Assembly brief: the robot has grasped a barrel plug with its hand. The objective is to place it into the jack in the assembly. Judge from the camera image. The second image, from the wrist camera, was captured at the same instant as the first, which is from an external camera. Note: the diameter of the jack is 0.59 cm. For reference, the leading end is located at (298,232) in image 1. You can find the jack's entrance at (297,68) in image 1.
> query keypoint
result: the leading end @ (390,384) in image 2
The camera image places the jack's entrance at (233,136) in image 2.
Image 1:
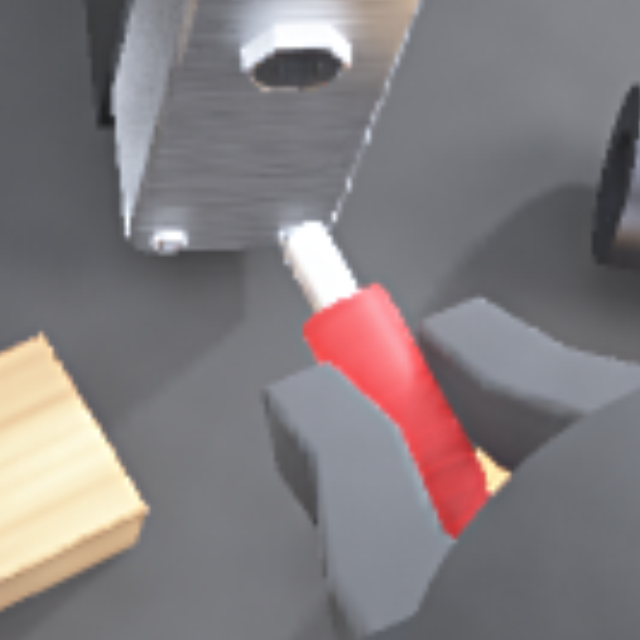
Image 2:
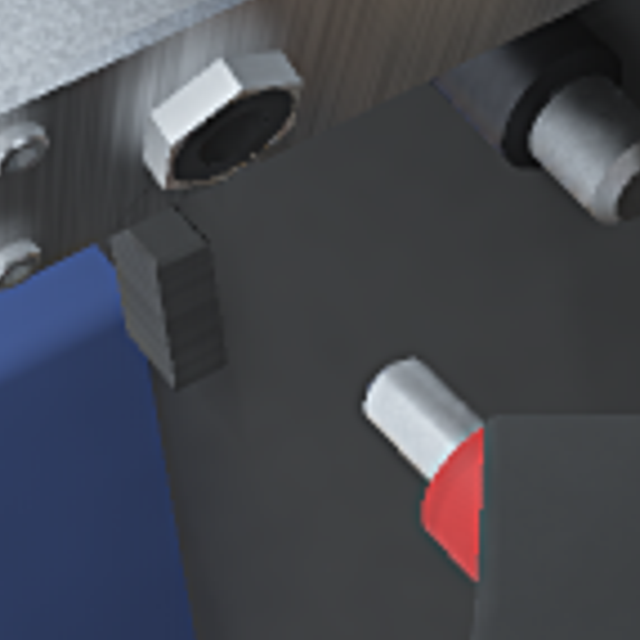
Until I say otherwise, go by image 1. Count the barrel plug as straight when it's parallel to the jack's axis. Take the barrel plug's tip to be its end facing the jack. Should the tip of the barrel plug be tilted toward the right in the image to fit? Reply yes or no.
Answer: yes

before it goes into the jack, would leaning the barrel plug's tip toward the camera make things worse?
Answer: yes
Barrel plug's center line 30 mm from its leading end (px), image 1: (421,452)
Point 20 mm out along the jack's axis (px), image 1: (315,220)
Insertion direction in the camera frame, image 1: [-0.04, -0.92, 0.40]
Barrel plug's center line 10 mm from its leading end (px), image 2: (475,469)
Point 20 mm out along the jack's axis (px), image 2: (383,356)
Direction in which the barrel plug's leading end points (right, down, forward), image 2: [-0.63, -0.53, 0.57]
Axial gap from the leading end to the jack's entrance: 21 mm
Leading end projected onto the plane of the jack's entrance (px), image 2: (231,150)
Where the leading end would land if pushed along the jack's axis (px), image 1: (279,69)
